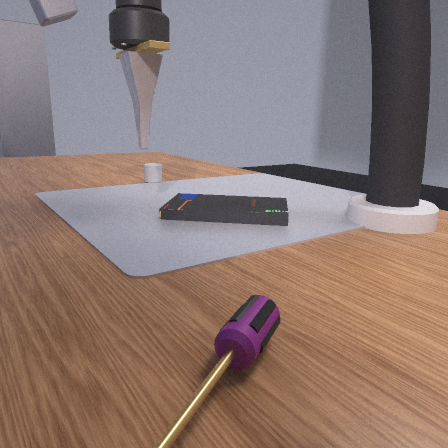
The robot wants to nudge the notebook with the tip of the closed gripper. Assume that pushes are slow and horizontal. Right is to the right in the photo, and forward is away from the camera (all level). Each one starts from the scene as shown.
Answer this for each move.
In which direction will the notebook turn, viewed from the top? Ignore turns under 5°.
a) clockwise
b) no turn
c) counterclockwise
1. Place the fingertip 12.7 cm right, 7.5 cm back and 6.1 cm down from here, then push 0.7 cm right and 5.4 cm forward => c
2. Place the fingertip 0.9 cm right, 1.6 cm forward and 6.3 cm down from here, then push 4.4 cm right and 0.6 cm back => b
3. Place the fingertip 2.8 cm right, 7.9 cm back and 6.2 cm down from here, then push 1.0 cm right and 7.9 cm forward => a
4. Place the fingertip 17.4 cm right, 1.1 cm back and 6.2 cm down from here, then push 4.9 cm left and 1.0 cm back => a
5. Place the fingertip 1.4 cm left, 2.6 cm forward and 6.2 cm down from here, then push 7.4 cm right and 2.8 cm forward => a
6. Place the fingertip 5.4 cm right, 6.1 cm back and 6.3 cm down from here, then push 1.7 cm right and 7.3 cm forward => a
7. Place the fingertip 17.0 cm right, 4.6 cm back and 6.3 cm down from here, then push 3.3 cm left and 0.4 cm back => a
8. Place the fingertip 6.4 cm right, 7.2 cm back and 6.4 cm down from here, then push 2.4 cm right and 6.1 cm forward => b
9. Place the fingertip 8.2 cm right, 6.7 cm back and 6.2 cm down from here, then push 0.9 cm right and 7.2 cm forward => b
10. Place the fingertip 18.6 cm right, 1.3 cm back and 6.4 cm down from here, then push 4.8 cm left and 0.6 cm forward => b
